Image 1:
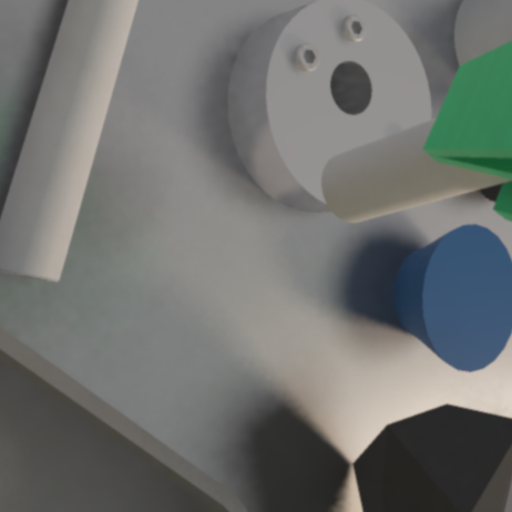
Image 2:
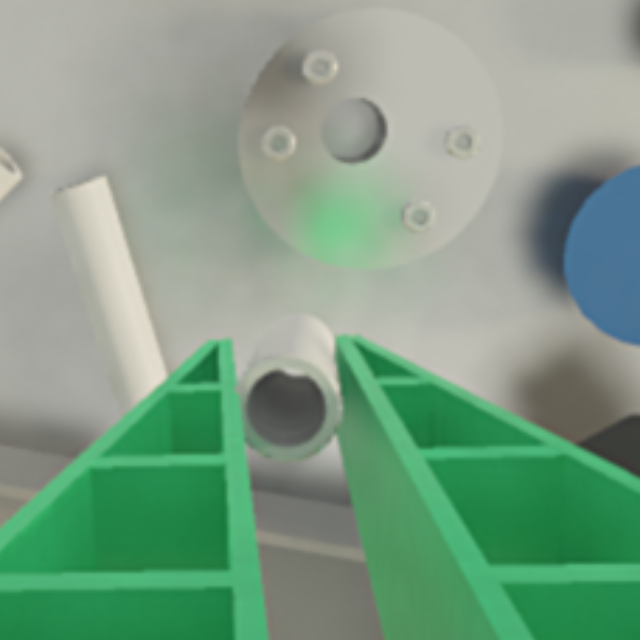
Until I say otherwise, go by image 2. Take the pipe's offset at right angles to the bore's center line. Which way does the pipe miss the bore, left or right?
left
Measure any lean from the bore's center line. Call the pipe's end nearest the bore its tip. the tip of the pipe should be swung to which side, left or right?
left
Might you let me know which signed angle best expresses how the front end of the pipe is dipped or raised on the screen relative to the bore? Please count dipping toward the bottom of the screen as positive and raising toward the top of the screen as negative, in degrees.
+8.8°
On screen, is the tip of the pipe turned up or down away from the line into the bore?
down
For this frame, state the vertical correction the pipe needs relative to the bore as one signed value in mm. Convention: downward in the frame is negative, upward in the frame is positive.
+34.6 mm
